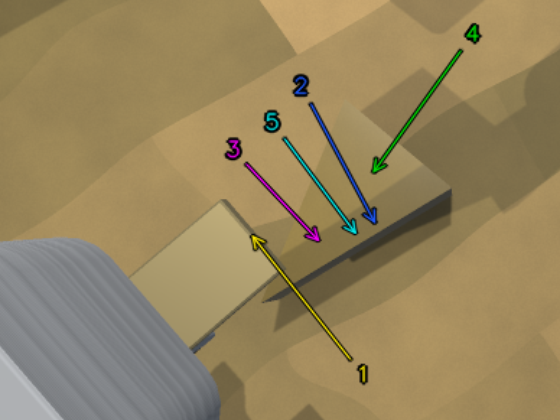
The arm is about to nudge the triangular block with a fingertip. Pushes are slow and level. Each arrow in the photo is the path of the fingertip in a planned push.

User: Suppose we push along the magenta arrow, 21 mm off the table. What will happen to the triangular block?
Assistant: It slides, and turns counterclockwise by about 30° (seen from above).
